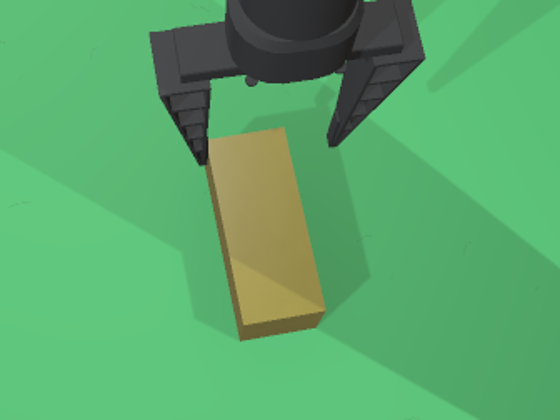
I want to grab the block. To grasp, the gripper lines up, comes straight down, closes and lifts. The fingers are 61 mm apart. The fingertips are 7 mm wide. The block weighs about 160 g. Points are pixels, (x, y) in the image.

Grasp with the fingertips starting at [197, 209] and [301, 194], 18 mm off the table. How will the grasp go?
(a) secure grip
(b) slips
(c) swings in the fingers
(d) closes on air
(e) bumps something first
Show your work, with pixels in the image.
Way in: clear.
The fingers overlap it by 19 mm from their tips.
Width at the pads: 44 mm
Once gripped, the pads press on it head-on.
Weight: about 160 g
Center of mass: [261, 235], 22 mm horizontally from the middle of where it's gripped
The pads can hold that.
Answer: a
